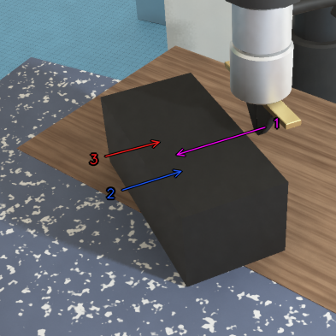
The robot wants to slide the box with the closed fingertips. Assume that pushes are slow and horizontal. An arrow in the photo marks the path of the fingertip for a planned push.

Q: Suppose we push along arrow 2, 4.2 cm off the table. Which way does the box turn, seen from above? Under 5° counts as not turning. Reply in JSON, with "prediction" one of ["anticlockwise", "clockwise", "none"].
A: {"prediction": "none"}
